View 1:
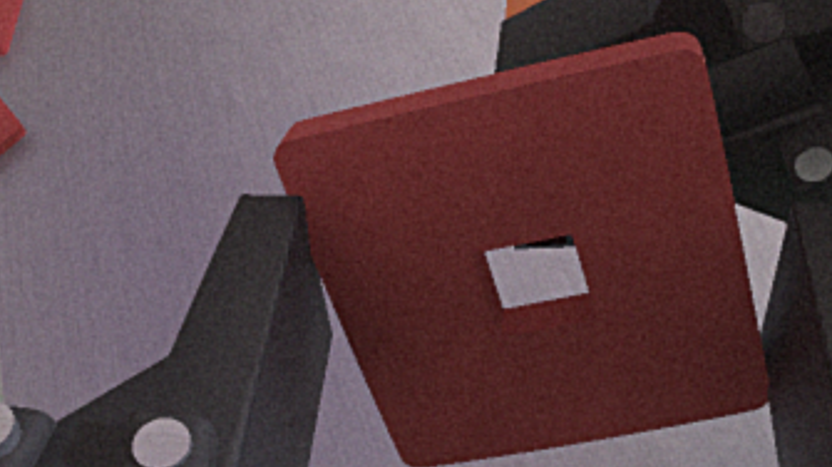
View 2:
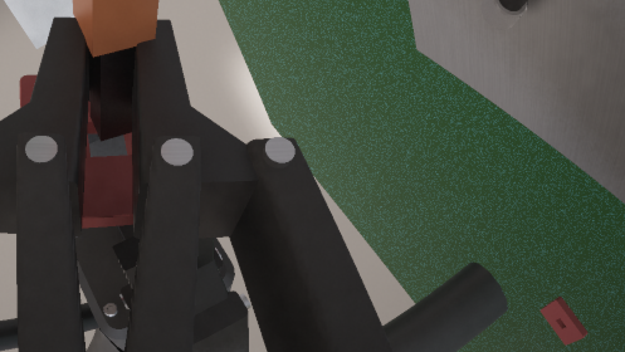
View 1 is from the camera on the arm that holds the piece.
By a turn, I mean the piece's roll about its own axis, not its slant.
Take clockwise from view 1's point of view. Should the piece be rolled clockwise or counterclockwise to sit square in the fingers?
clockwise
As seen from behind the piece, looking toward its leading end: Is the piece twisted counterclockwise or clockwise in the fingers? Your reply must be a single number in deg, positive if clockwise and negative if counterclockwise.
-15
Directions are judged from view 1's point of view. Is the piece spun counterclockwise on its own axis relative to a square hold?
yes
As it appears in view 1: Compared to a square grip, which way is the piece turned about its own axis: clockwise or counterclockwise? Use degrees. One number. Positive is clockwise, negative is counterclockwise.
-15
